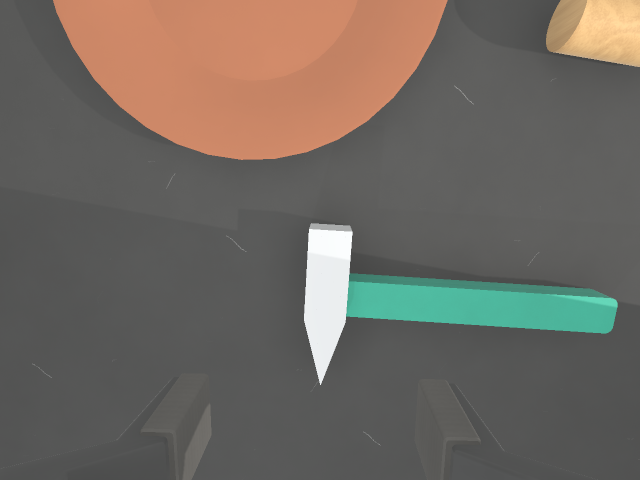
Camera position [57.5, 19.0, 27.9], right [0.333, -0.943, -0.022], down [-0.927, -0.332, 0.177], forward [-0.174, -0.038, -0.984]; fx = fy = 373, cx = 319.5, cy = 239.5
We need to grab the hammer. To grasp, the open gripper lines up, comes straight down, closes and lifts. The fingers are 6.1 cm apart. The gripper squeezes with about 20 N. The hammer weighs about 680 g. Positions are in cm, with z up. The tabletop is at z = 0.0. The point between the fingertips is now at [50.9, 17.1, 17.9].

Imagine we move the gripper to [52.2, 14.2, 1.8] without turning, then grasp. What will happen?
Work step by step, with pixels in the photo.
Open fingertips: [323, 265] and [408, 266]
Their height above the table: 1.8 cm
Way in: a finger hits the hammer at [311, 281].
Answer: A finger hits the hammer on the way in.

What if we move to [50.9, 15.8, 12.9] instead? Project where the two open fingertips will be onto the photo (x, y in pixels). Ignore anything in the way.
[275, 344] and [417, 347]

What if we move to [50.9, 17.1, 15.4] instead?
[231, 364] and [400, 368]

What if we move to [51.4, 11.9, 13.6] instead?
[365, 370] and [514, 374]

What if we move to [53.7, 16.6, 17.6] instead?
[256, 324] and [466, 328]
